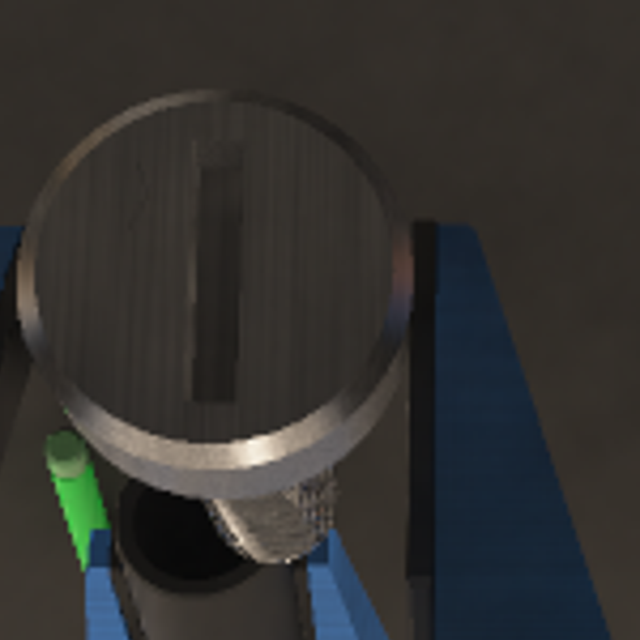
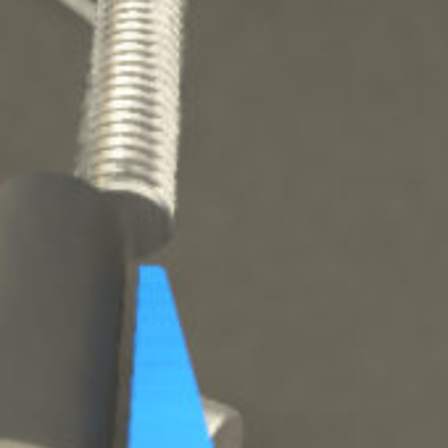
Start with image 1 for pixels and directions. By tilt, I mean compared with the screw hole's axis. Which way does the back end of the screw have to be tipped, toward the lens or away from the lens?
Away from the lens
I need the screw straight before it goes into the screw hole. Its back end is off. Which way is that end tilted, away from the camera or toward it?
Toward the camera.
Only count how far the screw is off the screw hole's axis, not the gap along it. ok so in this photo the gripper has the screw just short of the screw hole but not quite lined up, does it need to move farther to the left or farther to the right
farther to the left
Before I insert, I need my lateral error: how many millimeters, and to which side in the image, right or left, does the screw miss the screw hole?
7.1 mm, right
